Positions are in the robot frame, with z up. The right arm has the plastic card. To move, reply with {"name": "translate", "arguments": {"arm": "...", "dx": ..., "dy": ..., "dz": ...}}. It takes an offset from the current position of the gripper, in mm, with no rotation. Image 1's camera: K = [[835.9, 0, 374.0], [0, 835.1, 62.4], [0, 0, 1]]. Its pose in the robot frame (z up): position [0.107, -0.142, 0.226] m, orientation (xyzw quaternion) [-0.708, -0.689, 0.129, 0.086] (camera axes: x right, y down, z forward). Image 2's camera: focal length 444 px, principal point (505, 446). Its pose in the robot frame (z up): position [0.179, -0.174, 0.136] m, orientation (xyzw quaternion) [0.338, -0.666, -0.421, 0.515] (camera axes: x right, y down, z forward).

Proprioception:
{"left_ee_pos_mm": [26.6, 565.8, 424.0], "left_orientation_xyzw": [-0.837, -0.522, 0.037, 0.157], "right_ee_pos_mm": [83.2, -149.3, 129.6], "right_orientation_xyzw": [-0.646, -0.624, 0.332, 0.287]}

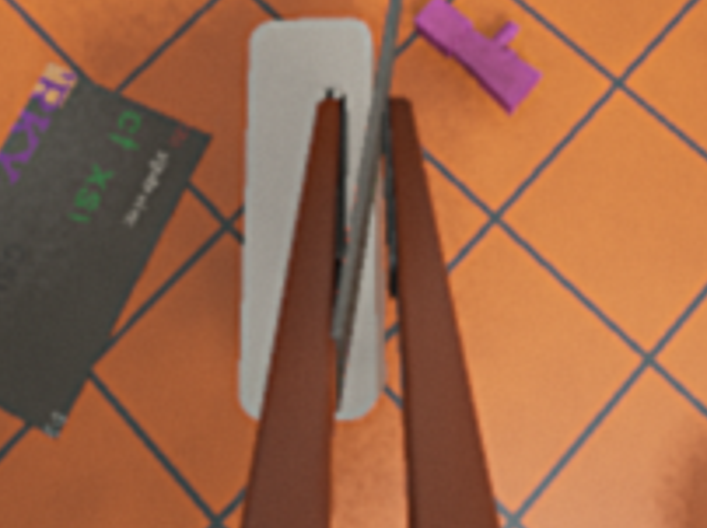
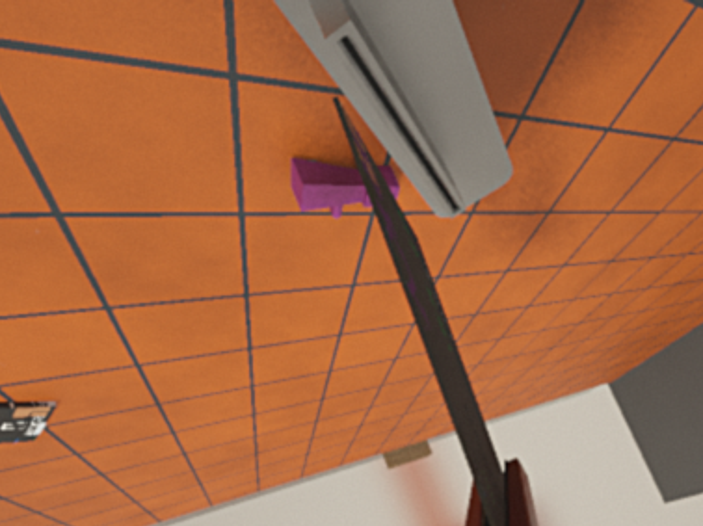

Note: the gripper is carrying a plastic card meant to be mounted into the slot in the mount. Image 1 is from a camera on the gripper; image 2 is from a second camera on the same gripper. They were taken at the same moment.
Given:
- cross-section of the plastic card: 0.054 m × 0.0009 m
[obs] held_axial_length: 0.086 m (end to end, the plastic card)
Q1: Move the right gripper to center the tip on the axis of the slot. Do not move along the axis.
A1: {"name": "translate", "arguments": {"arm": "right", "dx": -8.9, "dy": -7.8, "dz": 0.0}}
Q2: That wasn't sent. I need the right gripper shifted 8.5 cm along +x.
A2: {"name": "translate", "arguments": {"arm": "right", "dx": 85.0, "dy": 0.0, "dz": 0.0}}
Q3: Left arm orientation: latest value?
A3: [-0.837, -0.522, 0.037, 0.157]
